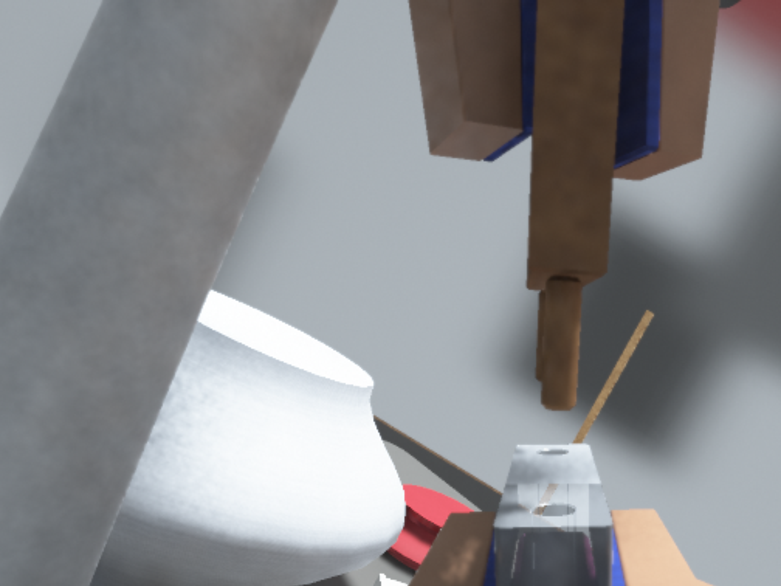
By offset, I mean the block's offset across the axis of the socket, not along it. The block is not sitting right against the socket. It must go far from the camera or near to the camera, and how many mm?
Near to the camera, by 3.0 mm.

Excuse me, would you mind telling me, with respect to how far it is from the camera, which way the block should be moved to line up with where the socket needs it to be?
Nearer the camera

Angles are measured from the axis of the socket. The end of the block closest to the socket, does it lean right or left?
It leans left.

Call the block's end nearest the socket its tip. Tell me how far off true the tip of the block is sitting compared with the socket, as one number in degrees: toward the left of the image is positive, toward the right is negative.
3°

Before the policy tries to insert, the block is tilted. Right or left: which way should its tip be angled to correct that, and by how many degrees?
Right, 3 degrees
